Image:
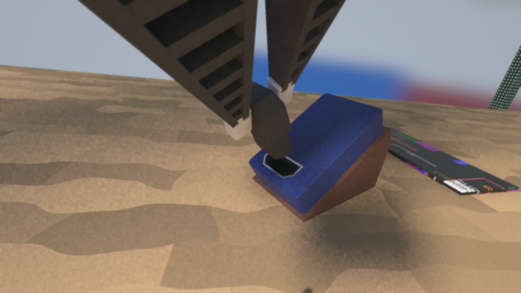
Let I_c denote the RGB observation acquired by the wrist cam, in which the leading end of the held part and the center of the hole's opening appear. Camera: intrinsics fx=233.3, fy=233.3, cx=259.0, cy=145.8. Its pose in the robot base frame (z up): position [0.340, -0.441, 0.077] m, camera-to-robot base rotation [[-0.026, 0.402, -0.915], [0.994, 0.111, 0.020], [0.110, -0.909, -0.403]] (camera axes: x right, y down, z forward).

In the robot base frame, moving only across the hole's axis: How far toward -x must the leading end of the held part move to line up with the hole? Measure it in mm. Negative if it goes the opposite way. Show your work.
Move to the right ≈ -0.4 mm, along [-0.15, 0.85, 0.51]
Move away from the viewer ≈ -2.7 mm, along [-0.93, -0.30, 0.22]
x: -0.4 × -0.15 + -2.7 × -0.93 = 2.6 mm
=> -2.6
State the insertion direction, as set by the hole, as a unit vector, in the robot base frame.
[-0.34, 0.44, -0.83]
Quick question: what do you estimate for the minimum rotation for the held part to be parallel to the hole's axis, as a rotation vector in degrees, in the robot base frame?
[3, -1, -2]
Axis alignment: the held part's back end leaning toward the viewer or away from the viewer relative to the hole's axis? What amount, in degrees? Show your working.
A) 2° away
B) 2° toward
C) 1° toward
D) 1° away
If it were straight, the held part would be seen about 48° from end-on
It's seen about 46° from end-on
Its back end leans 48 - 46 = 2° toward the viewer, so its tip points away from the viewer
=> B
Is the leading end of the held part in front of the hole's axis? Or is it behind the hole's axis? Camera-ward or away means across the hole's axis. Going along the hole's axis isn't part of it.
behind
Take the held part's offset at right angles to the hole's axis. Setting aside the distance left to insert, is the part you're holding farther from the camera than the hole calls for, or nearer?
Farther
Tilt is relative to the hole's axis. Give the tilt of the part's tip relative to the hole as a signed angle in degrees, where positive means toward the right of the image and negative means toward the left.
-3°
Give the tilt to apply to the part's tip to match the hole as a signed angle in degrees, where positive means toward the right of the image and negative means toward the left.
+3°
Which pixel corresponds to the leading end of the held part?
(272, 146)
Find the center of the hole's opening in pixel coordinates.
(279, 163)
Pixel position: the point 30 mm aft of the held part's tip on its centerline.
(253, 98)
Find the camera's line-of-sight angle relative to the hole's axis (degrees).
43°
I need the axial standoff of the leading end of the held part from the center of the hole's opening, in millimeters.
11.2 mm
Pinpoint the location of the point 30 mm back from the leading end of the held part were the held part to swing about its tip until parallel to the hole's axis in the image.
(249, 99)
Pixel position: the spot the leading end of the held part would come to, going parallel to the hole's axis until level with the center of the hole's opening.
(278, 160)
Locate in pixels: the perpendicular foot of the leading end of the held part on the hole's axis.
(273, 149)
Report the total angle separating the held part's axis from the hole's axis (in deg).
3°
